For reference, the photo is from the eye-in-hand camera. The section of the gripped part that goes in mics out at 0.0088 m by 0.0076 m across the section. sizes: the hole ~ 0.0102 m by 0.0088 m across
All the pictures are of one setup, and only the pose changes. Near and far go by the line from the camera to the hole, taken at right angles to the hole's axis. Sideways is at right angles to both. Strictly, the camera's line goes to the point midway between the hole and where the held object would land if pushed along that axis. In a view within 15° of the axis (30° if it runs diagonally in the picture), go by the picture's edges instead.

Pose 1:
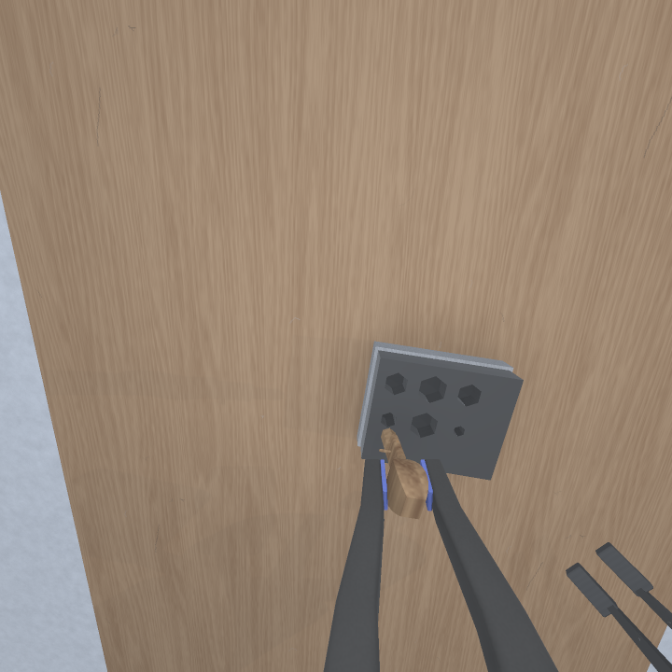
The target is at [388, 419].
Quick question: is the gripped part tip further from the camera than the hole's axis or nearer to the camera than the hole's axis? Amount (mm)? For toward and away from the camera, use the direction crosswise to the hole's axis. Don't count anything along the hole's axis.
further, 4.0 mm
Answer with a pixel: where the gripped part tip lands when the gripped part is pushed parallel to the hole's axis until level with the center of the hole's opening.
[386, 426]

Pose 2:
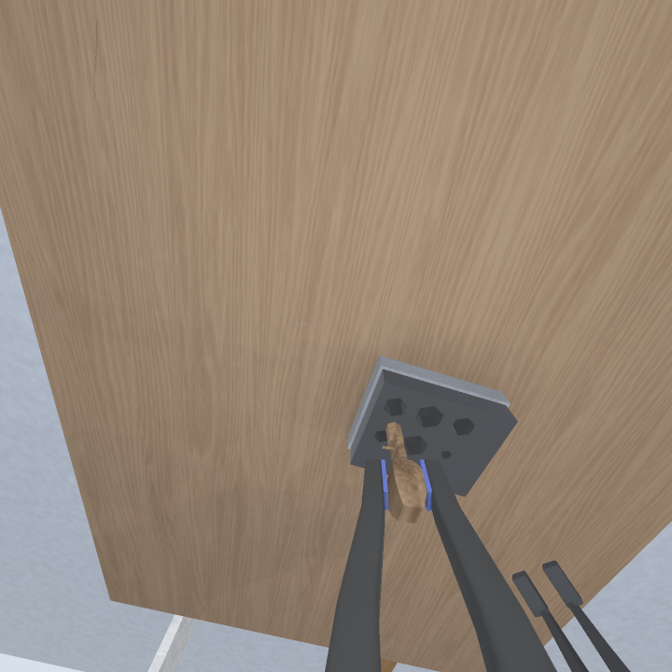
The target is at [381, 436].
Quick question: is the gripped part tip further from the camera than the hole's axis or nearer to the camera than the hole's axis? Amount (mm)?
nearer, 15.0 mm
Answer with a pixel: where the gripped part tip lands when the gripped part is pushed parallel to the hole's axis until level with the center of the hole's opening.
[391, 416]

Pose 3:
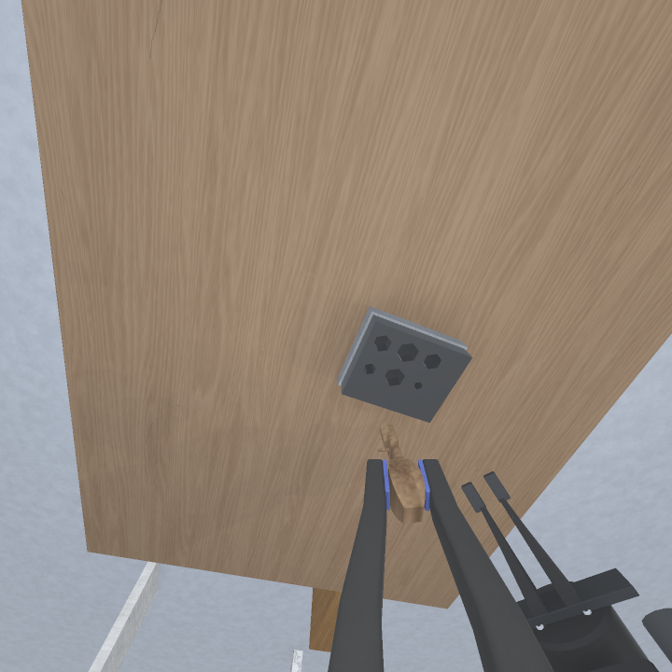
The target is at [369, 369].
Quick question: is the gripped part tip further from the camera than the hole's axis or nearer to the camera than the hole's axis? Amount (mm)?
further, 1.3 mm
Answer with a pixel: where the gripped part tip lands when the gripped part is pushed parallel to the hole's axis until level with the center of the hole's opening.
[372, 369]

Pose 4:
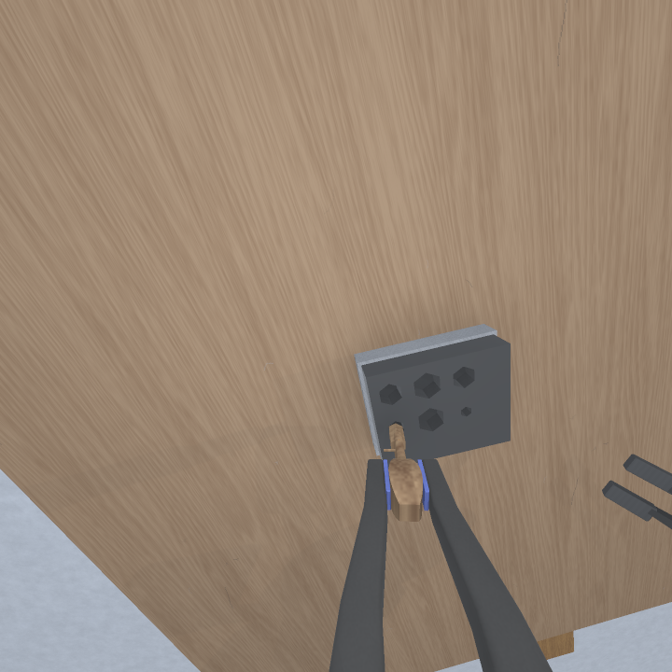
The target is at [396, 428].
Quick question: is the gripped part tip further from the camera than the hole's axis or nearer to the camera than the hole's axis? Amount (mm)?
nearer, 3.3 mm
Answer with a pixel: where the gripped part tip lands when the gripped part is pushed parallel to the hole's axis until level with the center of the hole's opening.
[393, 424]

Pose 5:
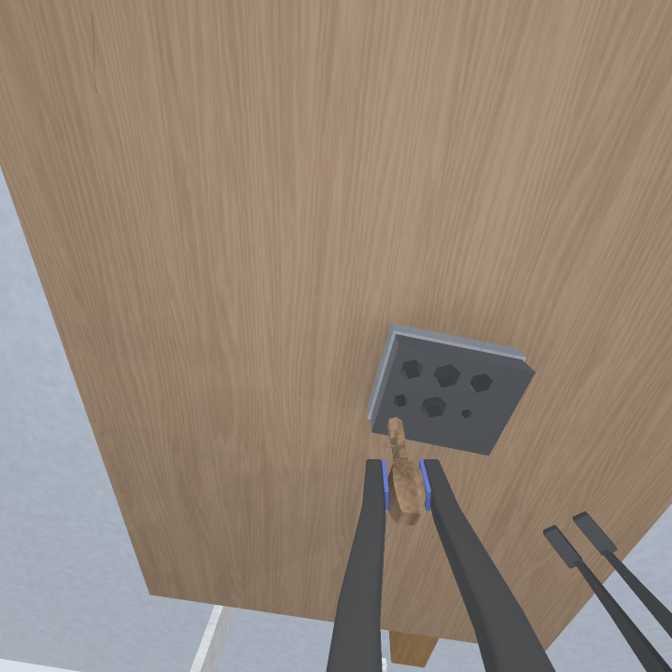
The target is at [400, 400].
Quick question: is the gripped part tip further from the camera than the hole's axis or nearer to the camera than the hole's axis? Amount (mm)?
nearer, 2.5 mm
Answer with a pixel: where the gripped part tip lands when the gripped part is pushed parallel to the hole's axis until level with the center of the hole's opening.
[390, 398]
